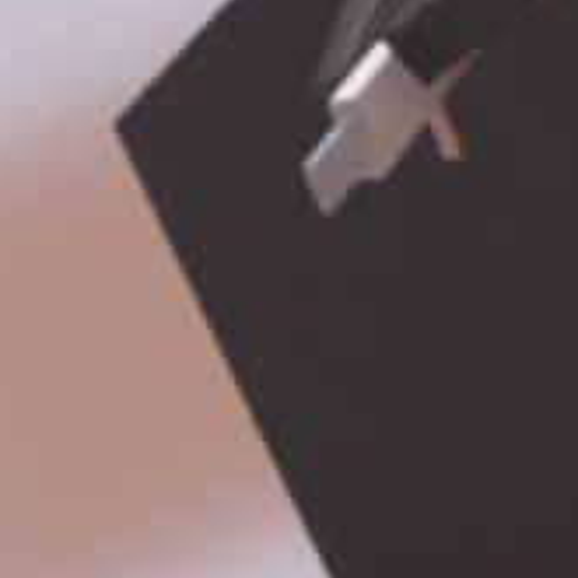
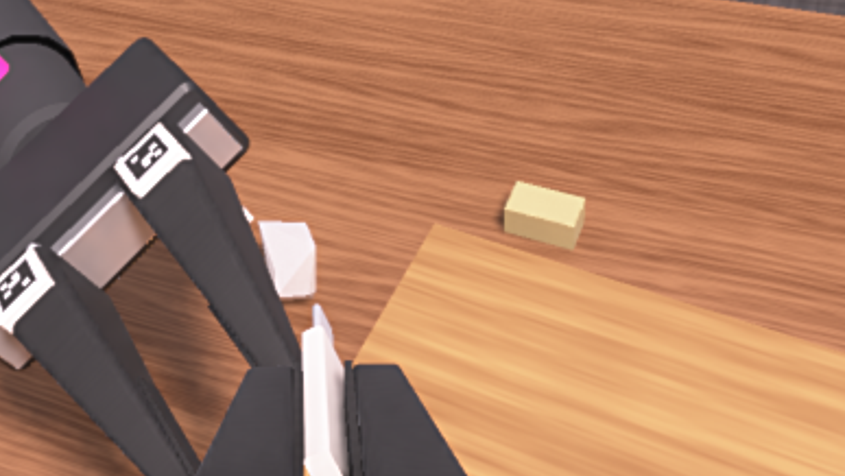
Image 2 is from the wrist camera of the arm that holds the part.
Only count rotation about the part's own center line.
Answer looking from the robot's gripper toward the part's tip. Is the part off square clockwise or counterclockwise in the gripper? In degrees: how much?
23° counterclockwise
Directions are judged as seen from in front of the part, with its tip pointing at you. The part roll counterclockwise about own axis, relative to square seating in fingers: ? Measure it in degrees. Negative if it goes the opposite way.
-23
